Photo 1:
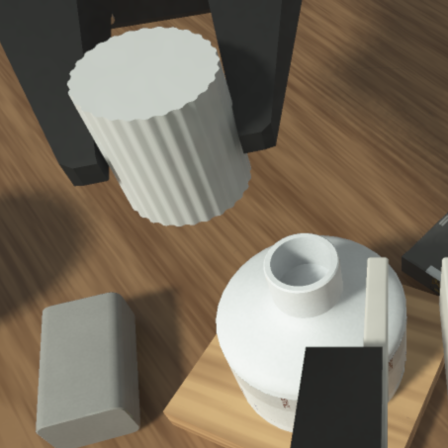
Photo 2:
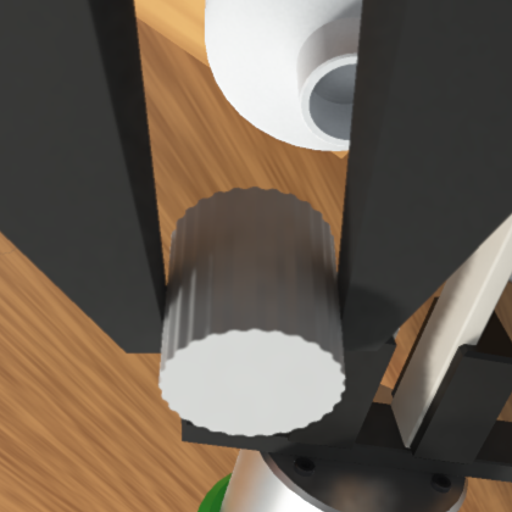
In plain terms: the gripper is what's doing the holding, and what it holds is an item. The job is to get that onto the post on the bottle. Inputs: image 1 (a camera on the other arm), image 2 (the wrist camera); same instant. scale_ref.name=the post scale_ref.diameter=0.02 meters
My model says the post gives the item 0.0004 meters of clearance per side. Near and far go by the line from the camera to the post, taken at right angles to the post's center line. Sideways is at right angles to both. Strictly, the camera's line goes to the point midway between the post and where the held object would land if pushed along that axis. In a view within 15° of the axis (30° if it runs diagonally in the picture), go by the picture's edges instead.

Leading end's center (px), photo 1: (189, 178)
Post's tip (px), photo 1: (301, 261)
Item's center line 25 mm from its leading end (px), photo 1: (147, 77)
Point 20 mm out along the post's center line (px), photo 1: (289, 208)
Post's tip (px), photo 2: (353, 103)
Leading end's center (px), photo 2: (252, 248)
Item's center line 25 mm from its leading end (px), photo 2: (252, 379)
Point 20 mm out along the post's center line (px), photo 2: (363, 173)
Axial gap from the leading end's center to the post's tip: 36.3 mm
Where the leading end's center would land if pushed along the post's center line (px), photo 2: (251, 110)
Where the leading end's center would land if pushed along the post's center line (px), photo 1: (230, 281)
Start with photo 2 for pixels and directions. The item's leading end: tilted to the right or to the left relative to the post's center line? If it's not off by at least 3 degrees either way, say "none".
none
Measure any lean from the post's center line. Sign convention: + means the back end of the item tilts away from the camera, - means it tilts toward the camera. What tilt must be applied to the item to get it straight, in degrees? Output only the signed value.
-1.9
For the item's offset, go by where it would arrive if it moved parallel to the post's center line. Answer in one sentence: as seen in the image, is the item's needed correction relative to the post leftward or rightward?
Its needed correction is rightward.
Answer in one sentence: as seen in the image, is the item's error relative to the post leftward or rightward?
Its error is leftward.
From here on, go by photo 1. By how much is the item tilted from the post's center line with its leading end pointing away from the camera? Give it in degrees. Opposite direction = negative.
1.9
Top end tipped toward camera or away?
toward
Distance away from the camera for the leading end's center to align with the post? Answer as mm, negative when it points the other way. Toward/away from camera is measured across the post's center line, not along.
0.1
